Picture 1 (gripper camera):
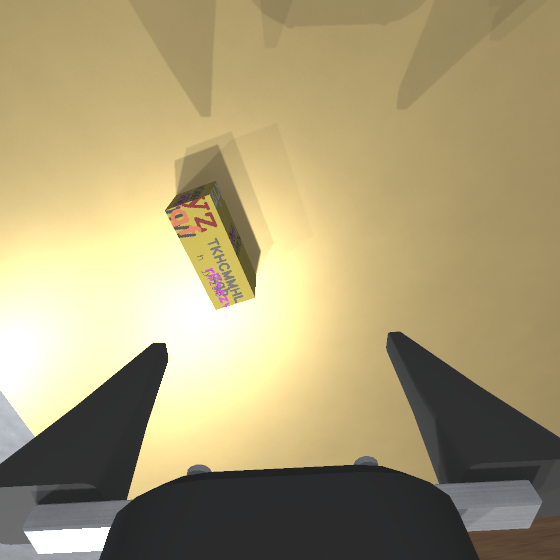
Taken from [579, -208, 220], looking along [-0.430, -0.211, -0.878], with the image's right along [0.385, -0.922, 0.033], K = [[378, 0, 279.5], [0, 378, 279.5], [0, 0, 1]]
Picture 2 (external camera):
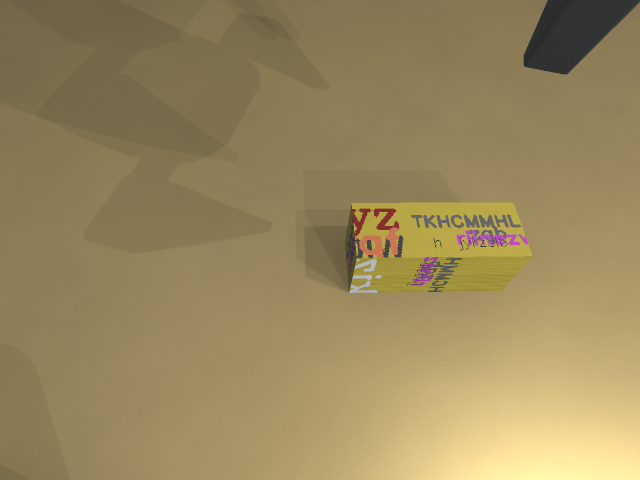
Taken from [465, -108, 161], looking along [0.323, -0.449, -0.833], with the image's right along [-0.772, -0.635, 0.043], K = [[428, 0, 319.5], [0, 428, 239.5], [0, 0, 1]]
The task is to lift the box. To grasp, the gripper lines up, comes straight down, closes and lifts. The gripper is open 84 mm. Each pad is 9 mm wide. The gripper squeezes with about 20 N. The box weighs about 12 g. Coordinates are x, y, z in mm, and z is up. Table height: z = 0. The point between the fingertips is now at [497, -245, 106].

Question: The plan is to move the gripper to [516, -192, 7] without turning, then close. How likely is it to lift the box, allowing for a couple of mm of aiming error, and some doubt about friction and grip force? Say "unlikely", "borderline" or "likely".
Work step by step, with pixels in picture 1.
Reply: Open fingertips: [123, 185] and [273, 179]
Their height above the table: 7 mm
Way in: clear.
The fingers overlap it by 22 mm from their tips.
They meet a corner or a slope.
That's too steep for friction to hold.
Answer: unlikely

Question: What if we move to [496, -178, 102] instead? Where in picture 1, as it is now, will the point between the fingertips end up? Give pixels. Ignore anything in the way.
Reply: [101, 285]

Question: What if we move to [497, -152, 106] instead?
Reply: [17, 264]
